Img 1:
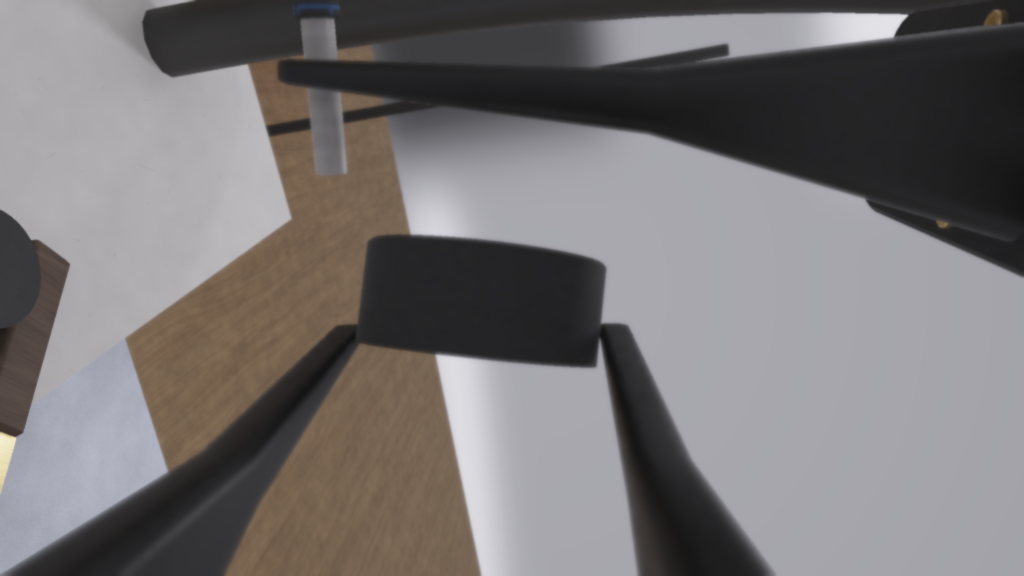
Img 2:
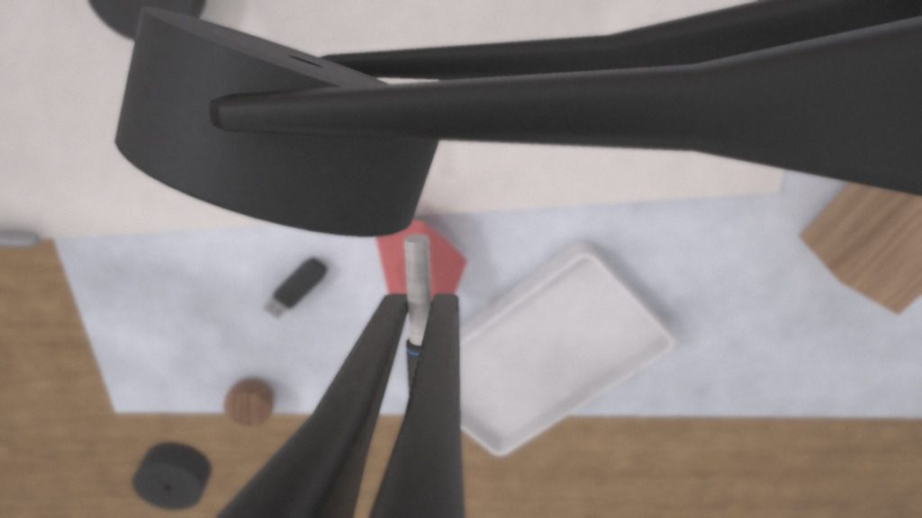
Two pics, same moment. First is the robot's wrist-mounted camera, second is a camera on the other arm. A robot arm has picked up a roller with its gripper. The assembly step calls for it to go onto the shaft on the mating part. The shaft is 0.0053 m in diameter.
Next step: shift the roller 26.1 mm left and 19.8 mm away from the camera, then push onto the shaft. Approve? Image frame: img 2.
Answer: Not yet. That move goes the wrong way. Swing the roller's tail end 21.2 degrees left and 2.2 degrees towards the camera, pivoting on its leading end. Shift the roller 26.1 mm right and 19.8 mm away from the camera. Then push it straight on.
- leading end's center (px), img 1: (488, 253)
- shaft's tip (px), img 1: (331, 173)
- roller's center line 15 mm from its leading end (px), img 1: (480, 325)
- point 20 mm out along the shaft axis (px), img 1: (341, 283)
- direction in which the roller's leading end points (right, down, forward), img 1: [0.11, -0.99, 0.06]
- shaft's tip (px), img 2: (416, 238)
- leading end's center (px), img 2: (273, 180)
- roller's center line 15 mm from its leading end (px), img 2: (296, 96)
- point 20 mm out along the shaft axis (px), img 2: (412, 147)
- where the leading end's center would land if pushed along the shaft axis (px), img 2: (287, 286)
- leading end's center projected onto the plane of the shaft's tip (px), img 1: (484, 156)
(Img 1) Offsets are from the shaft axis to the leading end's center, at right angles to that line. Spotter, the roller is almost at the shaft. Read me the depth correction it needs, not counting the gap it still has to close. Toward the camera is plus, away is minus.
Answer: +16.5 mm
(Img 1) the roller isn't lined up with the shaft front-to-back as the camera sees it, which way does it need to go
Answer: forward, toward the camera
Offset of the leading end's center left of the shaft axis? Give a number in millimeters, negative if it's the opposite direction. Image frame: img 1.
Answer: -28.4
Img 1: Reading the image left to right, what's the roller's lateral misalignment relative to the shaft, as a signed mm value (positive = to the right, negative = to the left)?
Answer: +28.4 mm
